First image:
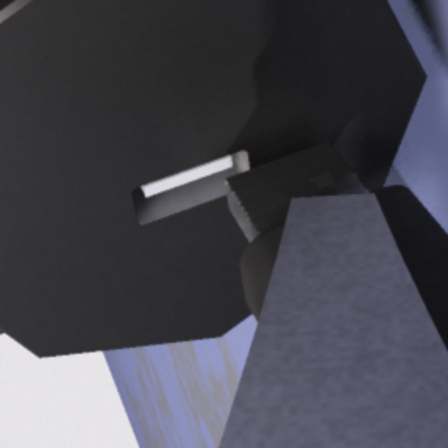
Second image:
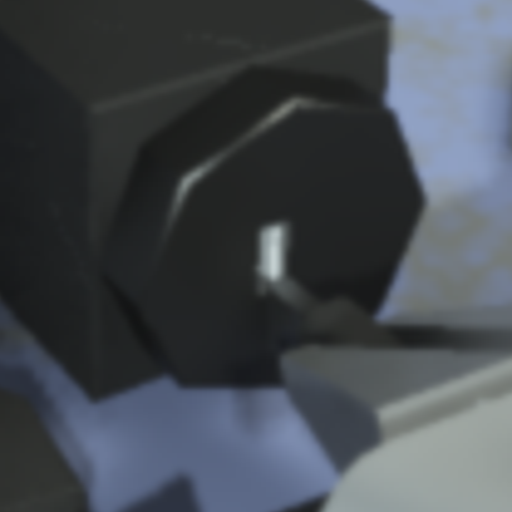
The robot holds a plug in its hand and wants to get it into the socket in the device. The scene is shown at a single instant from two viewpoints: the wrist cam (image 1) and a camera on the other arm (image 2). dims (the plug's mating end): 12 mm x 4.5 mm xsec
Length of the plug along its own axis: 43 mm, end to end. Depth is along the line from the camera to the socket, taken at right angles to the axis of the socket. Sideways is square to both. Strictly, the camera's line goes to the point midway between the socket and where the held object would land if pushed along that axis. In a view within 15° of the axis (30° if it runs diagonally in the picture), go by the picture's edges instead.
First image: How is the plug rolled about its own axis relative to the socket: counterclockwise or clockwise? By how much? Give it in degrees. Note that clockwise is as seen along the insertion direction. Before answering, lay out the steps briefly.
Across its tip, its midline runs from (226, 193) to (330, 155)
Matched to the socket, that would run from (226, 193) to (330, 155)
So it's rolled about 0°
Answer: 0 deg
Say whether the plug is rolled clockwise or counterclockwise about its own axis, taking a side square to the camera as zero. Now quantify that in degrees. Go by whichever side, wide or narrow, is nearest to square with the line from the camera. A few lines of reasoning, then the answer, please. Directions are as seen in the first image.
Across its tip, its midline runs from (226, 193) to (330, 155)
Square to the camera, that would run from (232, 207) to (325, 141)
So it's rolled about 21° clockwise
Answer: clockwise, 21 deg
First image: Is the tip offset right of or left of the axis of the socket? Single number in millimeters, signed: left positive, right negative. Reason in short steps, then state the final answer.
Tip at (279, 174), socket at (193, 187)
Gap along the axis ≈ 2.1 mm
Pushed straight in, it lands at (271, 162)
Its miss has a component of 79.6 px right
Scale that way ≈ 9.59 px/mm
Offset = 79.6 / 9.59 = 8.3 mm
Answer: -8.3
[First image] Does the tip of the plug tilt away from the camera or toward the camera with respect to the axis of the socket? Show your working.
If it were straight, the plug would be seen about 46° from end-on
It's seen about 44° from end-on
Its rear end leans 46 - 44 = 2° toward the camera, so its tip points away from the camera
Answer: away
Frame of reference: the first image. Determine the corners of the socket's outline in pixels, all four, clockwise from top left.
(130, 190), (246, 149), (251, 185), (138, 226)
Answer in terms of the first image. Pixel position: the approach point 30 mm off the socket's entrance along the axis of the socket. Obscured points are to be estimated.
(316, 405)
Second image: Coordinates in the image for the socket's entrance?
(273, 258)
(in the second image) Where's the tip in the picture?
(276, 310)
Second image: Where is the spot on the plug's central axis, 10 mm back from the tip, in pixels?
(313, 341)
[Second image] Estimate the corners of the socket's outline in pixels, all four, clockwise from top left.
(260, 230), (287, 221), (285, 285), (258, 295)
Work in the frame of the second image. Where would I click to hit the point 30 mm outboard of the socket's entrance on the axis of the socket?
(384, 357)
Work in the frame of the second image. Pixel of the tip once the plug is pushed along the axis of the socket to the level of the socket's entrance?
(269, 303)
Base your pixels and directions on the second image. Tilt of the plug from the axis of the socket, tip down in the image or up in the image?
down
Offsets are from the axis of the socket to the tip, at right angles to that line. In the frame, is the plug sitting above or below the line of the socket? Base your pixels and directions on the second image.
Below
